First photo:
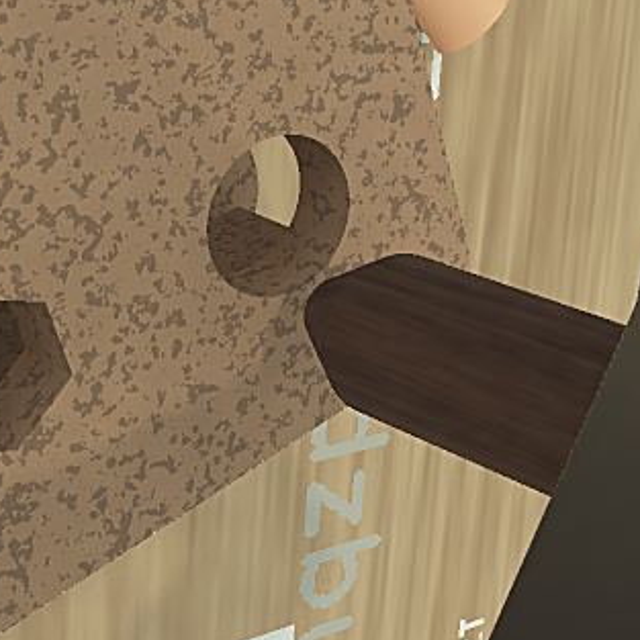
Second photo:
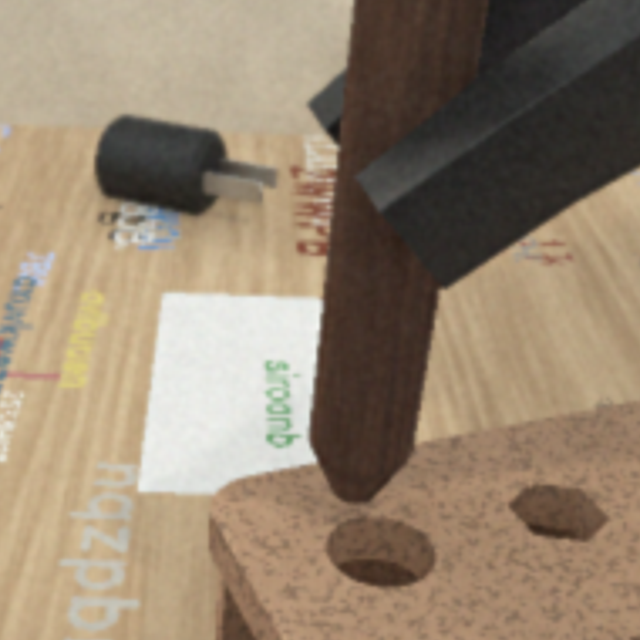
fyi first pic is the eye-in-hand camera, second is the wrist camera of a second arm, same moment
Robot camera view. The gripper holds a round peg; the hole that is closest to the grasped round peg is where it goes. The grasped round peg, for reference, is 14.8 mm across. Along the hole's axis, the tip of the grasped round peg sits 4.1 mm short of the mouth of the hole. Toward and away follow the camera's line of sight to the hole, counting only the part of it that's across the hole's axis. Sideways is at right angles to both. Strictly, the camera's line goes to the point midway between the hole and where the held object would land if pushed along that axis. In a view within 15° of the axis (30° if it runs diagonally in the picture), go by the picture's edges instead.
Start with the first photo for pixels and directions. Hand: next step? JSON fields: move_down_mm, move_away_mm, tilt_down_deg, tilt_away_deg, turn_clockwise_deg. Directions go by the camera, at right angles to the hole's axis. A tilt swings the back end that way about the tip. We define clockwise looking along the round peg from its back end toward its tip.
{"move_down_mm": -6.0, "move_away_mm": -6.7, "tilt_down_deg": 2, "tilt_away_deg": 2, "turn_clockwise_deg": 0}
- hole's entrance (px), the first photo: (280, 216)
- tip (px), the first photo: (332, 310)
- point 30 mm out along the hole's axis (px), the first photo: (501, 306)
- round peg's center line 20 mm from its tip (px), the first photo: (474, 366)
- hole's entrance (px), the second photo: (380, 550)
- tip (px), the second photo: (354, 490)
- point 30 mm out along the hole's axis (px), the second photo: (404, 367)
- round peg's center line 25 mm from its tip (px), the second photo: (373, 343)
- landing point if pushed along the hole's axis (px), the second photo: (351, 512)
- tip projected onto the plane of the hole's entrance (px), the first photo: (305, 298)
